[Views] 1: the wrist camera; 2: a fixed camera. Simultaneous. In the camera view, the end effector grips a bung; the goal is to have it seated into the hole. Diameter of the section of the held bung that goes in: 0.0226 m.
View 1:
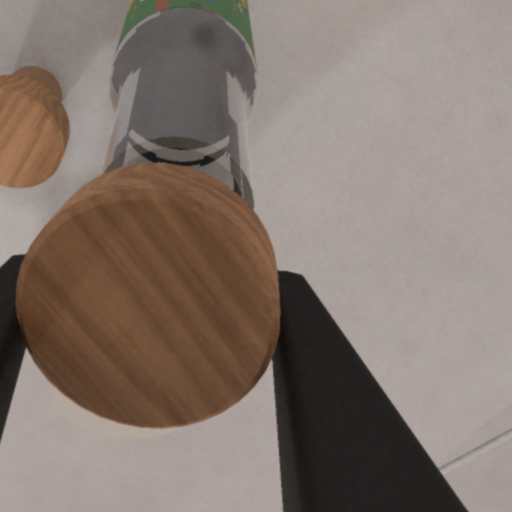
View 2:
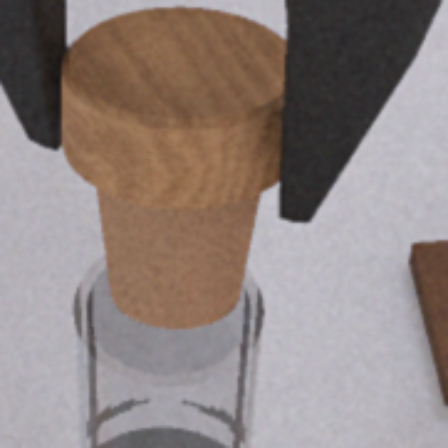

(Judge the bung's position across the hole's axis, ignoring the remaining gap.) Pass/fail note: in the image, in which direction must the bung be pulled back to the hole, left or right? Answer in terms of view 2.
Left
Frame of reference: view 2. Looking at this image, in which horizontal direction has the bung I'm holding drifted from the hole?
To the right.
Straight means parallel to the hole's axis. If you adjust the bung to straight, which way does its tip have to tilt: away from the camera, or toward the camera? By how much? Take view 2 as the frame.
Away from the camera, 15 degrees
